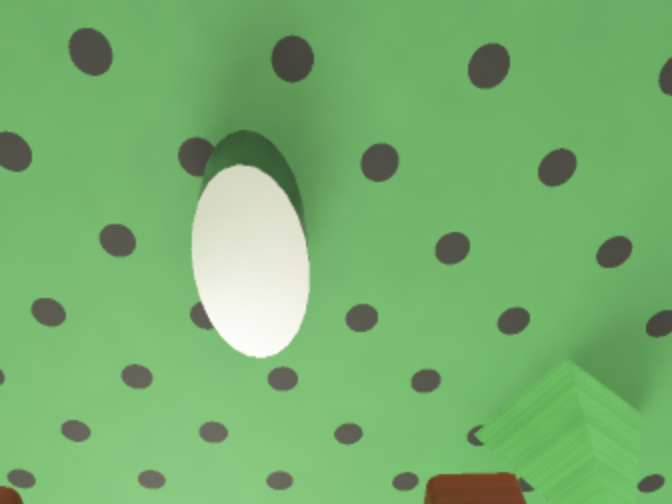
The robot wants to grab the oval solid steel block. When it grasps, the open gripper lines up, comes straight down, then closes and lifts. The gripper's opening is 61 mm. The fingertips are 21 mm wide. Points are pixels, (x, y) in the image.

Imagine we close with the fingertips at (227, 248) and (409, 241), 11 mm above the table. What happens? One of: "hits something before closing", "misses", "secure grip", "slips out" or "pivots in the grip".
hits something before closing
